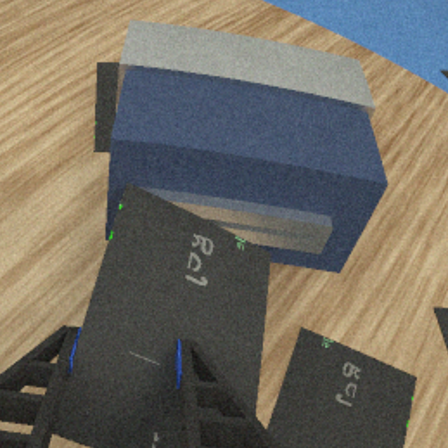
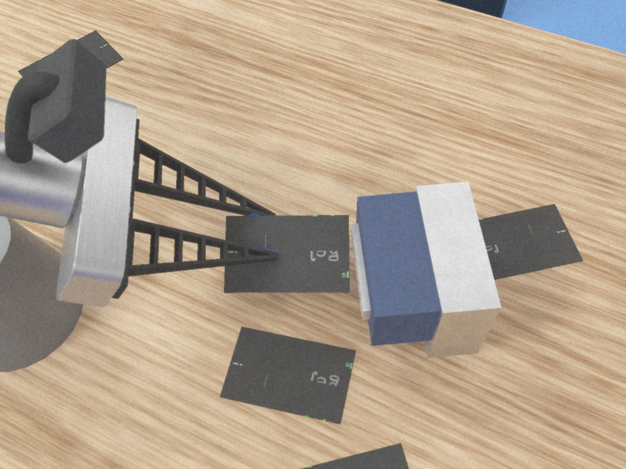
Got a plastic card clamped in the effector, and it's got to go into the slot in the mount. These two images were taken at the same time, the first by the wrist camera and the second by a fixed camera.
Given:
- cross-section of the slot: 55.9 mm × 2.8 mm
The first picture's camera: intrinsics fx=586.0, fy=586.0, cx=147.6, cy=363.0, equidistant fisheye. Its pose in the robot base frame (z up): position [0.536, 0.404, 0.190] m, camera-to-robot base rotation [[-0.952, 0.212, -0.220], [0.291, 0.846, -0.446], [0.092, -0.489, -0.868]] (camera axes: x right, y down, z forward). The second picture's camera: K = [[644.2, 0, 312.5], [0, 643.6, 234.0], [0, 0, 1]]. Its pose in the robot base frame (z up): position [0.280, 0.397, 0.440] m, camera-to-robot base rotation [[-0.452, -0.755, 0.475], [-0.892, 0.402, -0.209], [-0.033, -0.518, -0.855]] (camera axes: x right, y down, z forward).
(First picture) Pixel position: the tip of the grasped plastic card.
x=201, y=218
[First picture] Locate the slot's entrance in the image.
x=231, y=225
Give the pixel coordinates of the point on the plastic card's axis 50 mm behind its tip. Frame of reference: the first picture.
x=177, y=347
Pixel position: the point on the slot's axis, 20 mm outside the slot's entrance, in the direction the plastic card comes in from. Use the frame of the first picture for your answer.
x=232, y=271
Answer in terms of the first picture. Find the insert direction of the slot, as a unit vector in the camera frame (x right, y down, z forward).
[0.09, -0.86, 0.50]
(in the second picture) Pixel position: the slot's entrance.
x=356, y=270
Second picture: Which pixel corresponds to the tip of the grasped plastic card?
x=349, y=253
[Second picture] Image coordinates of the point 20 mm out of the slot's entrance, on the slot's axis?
x=327, y=273
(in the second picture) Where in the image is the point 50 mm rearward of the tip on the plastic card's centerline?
x=276, y=253
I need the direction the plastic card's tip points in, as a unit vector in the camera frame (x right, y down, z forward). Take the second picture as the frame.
[1.00, -0.01, -0.04]
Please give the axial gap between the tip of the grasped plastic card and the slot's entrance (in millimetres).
4 mm
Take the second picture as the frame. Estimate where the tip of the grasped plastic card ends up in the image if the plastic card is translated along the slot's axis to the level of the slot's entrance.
x=354, y=252
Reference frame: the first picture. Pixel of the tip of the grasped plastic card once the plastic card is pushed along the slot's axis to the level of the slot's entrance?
x=202, y=210
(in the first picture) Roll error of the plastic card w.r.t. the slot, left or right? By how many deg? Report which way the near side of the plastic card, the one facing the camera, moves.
Right, 20 degrees
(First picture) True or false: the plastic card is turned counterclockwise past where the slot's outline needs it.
False
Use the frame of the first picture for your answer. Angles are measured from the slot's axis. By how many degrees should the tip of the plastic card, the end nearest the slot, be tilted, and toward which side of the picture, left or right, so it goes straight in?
6° to the left
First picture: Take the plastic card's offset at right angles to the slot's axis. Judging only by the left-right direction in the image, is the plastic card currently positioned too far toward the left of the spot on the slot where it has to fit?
Yes
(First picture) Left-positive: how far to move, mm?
-10 mm
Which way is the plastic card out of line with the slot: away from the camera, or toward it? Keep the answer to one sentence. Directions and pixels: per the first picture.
It is out of line toward the camera.
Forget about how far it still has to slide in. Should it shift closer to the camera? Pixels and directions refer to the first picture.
No
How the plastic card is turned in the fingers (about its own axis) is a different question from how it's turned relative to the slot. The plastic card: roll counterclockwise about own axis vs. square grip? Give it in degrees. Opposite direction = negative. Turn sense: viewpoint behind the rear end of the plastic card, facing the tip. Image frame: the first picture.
-20
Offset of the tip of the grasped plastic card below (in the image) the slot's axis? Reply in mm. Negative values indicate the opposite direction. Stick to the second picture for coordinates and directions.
-12
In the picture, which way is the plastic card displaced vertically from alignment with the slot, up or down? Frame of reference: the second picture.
Up
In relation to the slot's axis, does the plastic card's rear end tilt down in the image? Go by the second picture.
No
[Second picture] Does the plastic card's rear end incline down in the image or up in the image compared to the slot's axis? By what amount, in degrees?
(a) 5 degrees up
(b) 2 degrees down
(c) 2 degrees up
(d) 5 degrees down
a
